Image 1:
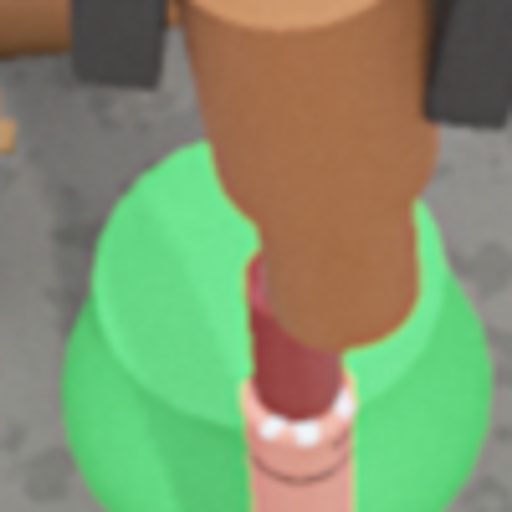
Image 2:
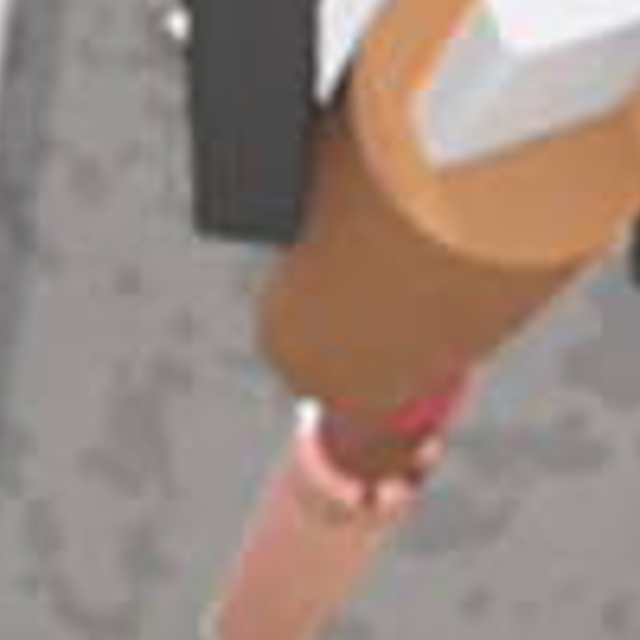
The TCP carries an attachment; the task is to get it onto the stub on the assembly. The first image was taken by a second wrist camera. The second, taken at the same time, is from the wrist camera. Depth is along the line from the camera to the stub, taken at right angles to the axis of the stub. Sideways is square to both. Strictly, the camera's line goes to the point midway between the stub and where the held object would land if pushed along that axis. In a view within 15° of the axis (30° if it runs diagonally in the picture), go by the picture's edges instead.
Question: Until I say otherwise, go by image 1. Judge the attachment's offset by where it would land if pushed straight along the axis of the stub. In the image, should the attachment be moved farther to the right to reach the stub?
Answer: No
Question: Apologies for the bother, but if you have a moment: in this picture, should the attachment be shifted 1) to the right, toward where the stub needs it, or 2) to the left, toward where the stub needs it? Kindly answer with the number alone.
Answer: 2
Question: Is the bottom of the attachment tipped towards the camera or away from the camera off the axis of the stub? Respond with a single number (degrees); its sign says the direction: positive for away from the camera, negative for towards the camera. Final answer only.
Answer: -1
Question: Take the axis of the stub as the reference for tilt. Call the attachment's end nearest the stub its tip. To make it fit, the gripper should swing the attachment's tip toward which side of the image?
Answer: Left
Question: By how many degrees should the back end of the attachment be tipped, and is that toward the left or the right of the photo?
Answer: 4°, toward the right.
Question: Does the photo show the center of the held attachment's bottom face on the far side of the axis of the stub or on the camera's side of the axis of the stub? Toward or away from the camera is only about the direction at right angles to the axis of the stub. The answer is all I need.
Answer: camera's side
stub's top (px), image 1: (292, 267)
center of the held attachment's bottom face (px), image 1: (345, 287)
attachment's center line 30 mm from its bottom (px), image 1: (314, 73)
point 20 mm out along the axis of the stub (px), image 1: (286, 134)
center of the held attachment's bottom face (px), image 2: (346, 320)
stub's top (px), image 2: (408, 361)
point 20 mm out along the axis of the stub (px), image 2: (454, 280)
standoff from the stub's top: 1 mm
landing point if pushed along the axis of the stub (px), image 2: (345, 322)
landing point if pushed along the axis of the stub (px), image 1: (345, 290)
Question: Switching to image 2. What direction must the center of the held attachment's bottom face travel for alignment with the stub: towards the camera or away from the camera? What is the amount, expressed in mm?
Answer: 0 mm
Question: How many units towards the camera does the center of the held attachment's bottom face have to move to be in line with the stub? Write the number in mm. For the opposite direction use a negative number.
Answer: 0
